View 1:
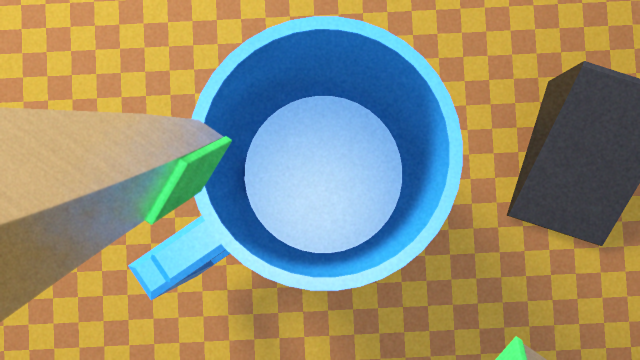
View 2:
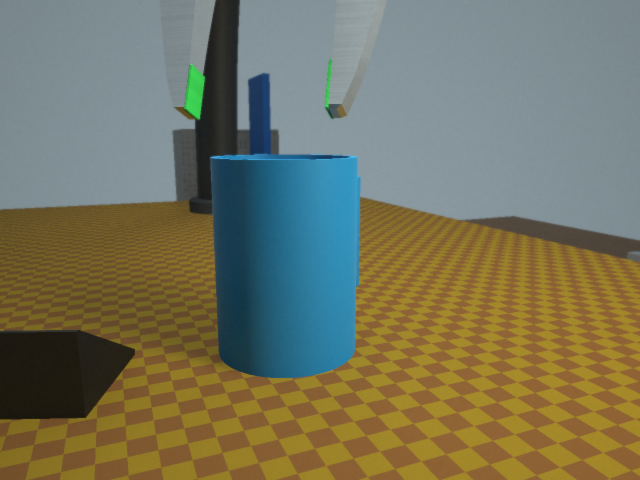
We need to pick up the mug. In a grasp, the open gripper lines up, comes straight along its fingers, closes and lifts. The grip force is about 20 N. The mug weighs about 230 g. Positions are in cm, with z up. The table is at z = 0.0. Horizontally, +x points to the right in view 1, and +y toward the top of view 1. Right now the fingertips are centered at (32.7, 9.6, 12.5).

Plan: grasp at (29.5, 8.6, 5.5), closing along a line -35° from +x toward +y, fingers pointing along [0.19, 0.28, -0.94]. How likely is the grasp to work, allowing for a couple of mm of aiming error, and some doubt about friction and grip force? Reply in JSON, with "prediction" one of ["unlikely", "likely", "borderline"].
{"prediction": "likely"}
